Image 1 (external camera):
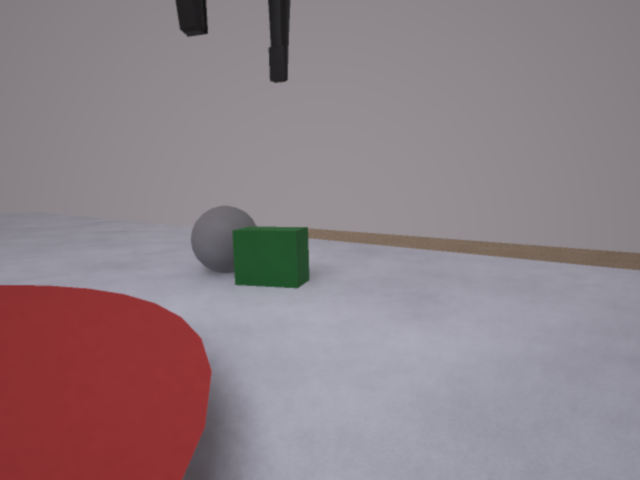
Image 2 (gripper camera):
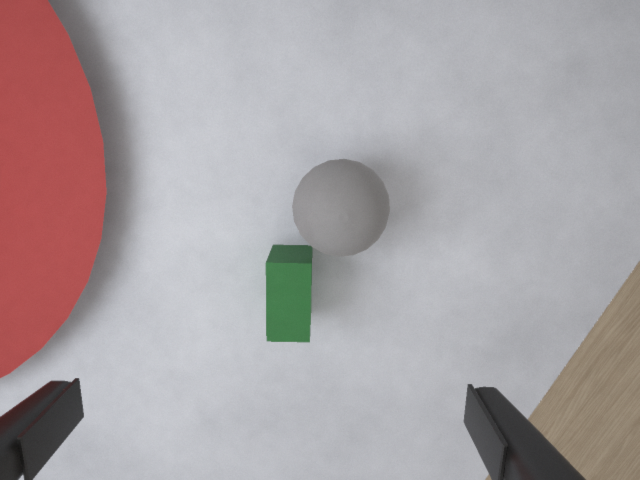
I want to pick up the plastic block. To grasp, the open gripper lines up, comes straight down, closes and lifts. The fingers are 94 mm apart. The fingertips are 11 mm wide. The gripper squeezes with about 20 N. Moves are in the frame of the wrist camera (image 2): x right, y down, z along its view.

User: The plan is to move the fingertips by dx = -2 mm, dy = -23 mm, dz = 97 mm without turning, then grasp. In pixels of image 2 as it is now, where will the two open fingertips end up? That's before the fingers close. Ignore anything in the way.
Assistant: (189, 272) and (392, 275)

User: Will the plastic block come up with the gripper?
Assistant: Yes.
